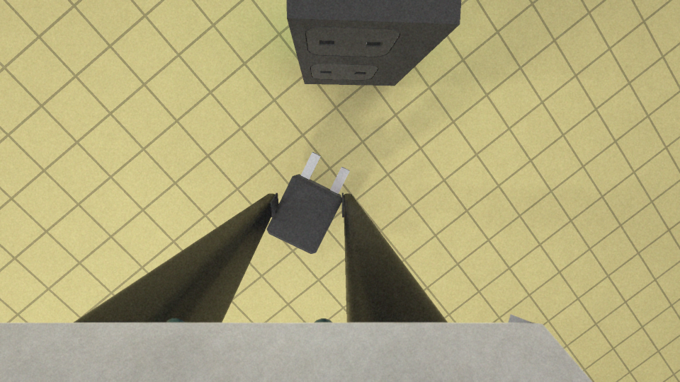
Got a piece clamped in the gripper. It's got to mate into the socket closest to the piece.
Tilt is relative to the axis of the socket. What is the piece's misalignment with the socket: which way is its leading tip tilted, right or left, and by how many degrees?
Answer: Right, 26 degrees
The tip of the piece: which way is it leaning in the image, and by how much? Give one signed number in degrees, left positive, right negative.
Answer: -26°
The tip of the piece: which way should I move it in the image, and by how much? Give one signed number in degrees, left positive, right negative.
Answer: 26°
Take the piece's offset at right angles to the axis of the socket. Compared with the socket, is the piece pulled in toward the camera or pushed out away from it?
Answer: Pushed out
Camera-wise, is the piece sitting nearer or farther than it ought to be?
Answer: farther
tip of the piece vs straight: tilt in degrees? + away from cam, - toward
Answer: +2°
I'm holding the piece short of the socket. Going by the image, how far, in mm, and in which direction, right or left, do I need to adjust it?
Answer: 7.7 mm, right
